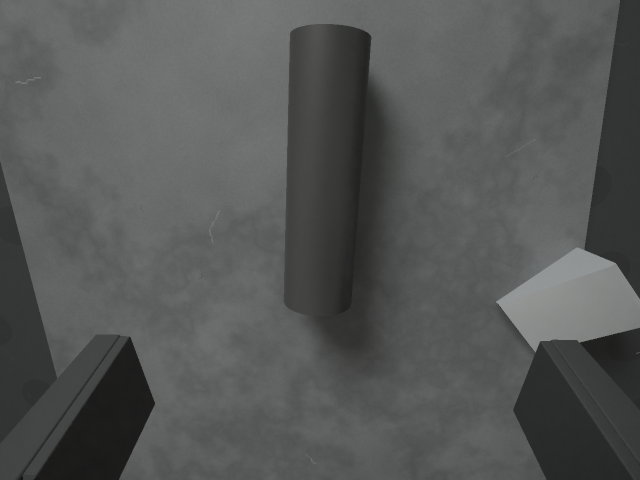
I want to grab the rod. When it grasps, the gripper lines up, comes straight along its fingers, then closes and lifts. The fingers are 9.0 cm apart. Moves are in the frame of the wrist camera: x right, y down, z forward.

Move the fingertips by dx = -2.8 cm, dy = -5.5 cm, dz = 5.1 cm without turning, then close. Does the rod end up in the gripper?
Yes

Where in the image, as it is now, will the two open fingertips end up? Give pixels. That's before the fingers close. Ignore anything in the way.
(136, 179) and (372, 179)
